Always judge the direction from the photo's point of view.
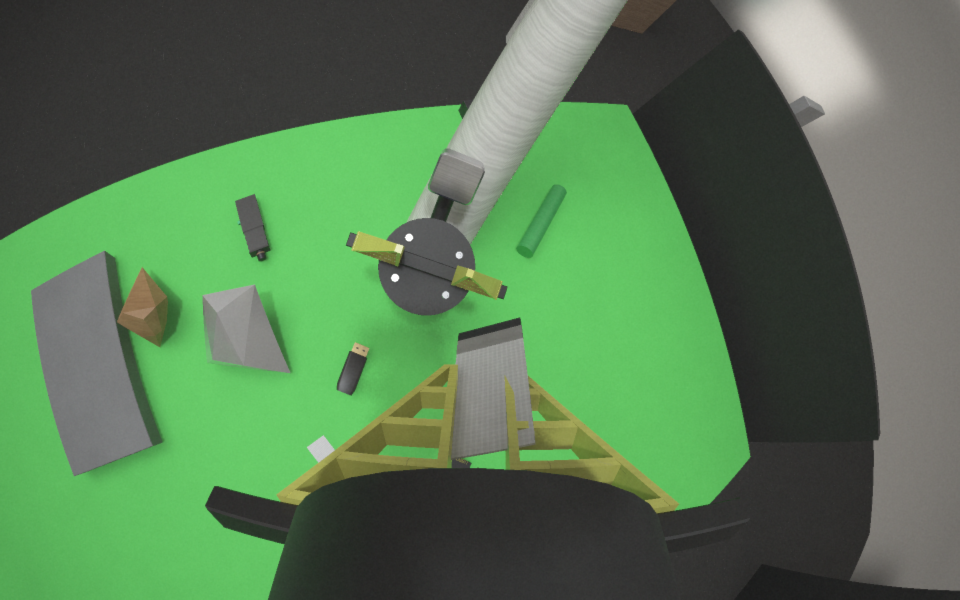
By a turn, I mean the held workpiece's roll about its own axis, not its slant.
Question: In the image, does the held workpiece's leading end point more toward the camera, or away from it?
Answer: Away
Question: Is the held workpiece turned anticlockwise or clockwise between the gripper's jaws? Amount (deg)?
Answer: 19 degrees anticlockwise
